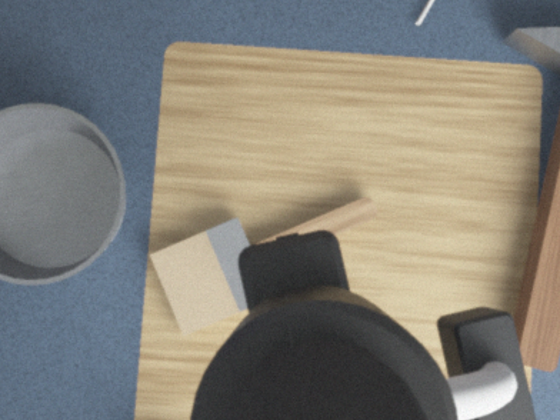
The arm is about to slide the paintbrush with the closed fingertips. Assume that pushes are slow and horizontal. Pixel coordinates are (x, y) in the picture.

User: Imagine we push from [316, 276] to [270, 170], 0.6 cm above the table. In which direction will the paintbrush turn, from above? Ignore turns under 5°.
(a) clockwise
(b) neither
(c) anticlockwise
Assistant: c
